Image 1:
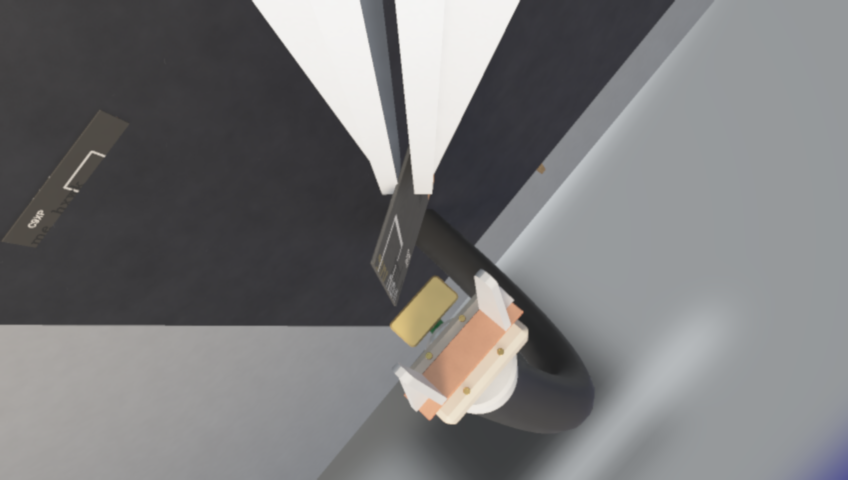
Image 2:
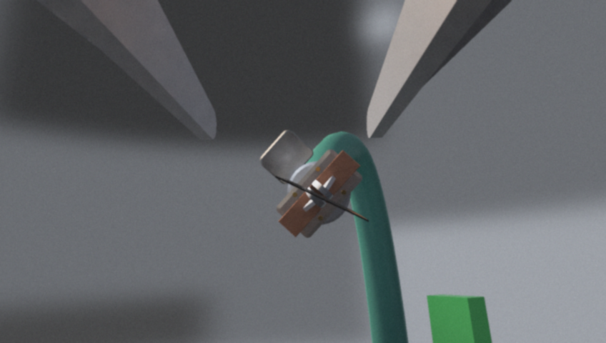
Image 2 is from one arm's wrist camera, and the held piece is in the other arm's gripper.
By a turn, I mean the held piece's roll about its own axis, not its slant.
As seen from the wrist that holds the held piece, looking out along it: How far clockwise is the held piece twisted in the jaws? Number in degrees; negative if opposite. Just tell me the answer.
17

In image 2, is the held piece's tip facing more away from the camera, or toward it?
toward

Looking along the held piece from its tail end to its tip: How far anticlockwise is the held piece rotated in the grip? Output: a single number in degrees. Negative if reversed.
-17
